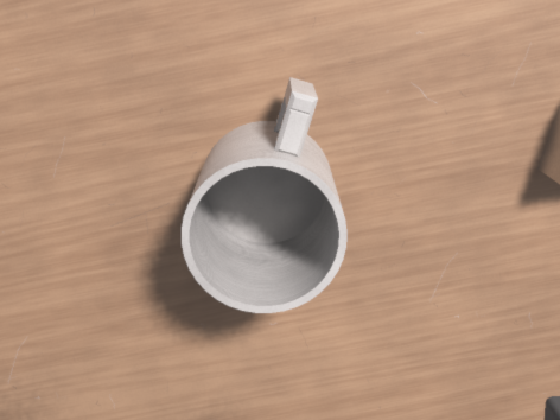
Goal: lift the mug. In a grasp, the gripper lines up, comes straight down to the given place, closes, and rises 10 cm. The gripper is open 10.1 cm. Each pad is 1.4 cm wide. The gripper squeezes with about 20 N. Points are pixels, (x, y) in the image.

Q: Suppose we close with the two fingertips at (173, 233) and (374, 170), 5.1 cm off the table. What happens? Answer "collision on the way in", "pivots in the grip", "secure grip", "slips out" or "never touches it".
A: secure grip
